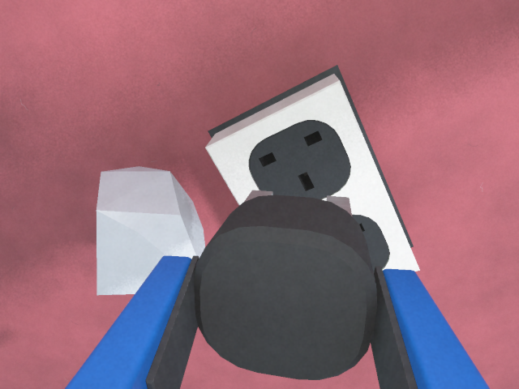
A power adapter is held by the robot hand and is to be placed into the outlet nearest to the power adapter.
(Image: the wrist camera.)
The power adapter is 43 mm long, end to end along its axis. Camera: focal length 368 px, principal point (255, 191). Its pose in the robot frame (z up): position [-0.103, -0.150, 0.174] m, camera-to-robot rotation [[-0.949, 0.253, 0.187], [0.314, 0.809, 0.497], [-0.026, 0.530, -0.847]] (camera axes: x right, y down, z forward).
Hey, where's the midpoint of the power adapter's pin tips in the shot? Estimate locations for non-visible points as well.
(297, 229)

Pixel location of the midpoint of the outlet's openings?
(299, 167)

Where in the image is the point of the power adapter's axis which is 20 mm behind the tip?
(291, 259)

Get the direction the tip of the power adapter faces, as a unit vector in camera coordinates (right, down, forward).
[0.19, -0.28, 0.94]

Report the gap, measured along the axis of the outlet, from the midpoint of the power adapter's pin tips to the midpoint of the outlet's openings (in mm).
57.3 mm

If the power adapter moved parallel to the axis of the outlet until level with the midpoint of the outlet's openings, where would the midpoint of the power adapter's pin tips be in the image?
(296, 164)

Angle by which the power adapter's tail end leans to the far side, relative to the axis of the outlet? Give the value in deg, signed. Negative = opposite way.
-8

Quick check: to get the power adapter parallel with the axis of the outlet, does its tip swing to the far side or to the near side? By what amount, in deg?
Near side, 8°

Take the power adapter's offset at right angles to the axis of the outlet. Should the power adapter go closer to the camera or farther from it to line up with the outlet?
Farther

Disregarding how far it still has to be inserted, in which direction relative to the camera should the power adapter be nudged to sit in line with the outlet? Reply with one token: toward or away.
away

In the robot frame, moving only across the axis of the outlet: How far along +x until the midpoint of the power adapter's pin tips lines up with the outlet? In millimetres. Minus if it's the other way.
-0.6

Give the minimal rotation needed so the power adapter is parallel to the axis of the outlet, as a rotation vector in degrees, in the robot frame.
[-9, -3, 0]

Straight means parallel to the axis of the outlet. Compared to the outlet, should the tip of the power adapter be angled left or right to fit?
Left.

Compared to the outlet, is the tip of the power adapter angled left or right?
Right.

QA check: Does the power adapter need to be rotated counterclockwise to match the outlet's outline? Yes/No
Yes

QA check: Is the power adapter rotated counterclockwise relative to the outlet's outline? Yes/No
No

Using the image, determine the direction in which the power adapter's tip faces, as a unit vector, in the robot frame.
[-0.08, 0.30, -0.95]

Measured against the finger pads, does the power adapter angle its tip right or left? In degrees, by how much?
Right, 5°
